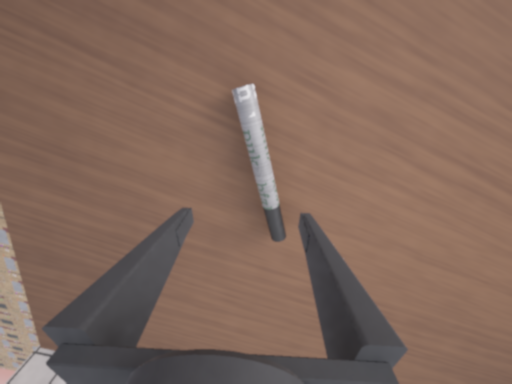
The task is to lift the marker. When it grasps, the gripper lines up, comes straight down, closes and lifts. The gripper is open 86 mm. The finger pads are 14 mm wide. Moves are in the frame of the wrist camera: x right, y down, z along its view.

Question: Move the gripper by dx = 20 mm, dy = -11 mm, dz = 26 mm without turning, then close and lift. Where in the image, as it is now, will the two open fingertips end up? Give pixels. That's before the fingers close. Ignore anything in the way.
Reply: [223, 200] and [313, 204]

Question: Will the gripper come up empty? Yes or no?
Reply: No
